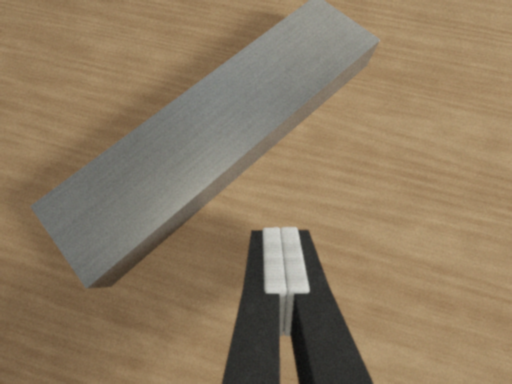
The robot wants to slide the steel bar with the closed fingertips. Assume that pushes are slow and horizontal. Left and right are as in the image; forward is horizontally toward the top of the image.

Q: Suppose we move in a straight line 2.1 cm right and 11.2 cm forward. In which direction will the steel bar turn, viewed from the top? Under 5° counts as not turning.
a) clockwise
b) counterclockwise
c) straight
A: b

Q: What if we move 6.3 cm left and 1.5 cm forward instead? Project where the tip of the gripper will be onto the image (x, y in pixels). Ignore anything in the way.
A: (133, 214)

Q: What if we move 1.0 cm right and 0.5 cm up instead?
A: (306, 249)

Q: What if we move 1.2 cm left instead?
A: (250, 251)

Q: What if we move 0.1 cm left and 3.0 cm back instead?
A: (277, 333)
